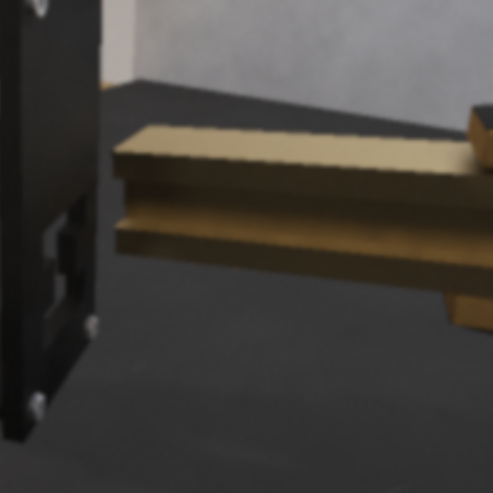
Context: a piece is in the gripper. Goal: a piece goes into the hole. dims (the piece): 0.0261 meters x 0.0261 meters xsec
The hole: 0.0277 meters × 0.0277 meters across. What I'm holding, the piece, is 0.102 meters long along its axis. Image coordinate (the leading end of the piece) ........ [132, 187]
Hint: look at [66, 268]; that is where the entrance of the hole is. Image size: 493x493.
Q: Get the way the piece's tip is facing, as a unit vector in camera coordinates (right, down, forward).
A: [-0.92, -0.09, 0.38]
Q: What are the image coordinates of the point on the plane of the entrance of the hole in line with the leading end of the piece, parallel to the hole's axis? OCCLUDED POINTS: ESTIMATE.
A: [108, 184]
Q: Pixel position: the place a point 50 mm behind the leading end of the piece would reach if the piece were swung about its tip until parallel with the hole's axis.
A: [336, 212]
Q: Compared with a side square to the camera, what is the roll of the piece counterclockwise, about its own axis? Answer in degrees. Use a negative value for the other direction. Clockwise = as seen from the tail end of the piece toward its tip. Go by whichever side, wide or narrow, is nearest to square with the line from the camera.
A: +18.4
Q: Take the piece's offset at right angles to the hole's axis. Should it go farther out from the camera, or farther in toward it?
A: Farther in toward the camera, 26.3 mm.
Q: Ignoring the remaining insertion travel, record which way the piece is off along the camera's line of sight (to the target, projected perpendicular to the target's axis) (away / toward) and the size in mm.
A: Away, 26.3 mm
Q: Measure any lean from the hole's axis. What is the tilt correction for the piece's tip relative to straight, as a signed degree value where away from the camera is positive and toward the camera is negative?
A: -6.8°
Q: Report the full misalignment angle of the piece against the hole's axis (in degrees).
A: 7.0°
